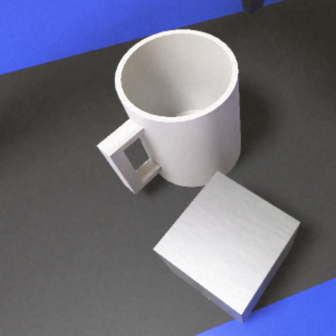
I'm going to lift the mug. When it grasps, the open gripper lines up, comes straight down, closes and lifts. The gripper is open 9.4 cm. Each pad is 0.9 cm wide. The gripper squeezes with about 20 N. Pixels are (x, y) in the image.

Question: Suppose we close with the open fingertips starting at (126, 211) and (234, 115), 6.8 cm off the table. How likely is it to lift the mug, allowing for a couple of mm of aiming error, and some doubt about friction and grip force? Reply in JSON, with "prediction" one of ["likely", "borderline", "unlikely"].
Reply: {"prediction": "unlikely"}
